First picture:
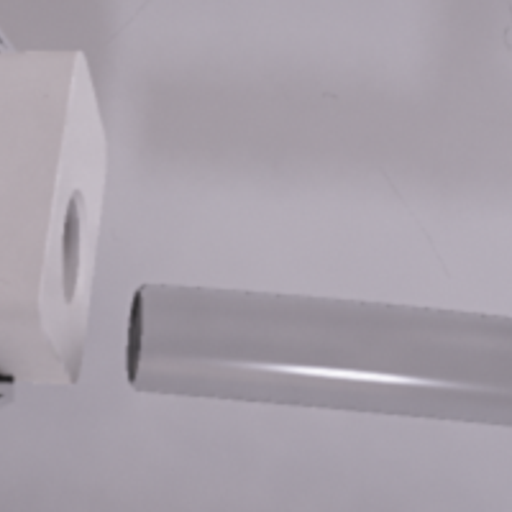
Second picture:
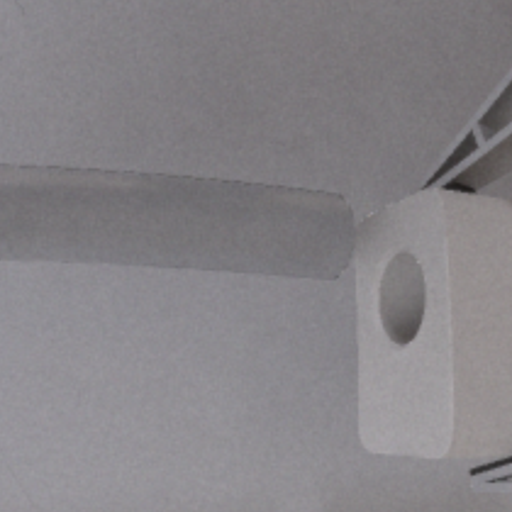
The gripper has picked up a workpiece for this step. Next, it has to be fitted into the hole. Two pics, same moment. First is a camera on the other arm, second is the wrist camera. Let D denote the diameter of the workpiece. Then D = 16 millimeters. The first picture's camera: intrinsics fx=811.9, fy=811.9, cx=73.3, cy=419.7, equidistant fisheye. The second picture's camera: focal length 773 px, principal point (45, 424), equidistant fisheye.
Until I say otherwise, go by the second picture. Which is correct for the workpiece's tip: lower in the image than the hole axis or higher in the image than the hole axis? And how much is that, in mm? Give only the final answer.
Higher, 9.9 mm
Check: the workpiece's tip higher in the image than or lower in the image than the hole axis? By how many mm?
Higher, 9.9 mm
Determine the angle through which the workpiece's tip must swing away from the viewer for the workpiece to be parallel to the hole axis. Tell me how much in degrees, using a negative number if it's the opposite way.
-0.4
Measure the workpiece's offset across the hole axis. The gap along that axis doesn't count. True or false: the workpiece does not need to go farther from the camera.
True
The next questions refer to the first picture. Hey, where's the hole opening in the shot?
(75, 251)
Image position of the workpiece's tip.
(135, 337)
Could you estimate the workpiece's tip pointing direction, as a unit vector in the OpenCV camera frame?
[-0.97, -0.09, 0.20]
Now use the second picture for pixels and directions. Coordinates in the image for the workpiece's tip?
(336, 237)
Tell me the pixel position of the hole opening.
(396, 297)
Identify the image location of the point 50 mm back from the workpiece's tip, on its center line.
(60, 214)
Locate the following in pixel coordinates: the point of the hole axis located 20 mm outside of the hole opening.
(297, 291)
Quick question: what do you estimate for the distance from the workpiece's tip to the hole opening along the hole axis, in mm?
9.4 mm
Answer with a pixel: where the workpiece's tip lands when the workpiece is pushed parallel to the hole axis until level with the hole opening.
(380, 241)
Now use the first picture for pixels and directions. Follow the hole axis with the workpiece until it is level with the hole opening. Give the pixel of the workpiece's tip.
(72, 333)
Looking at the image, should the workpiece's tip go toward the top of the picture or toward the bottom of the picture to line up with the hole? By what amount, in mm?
Up, 12.2 mm
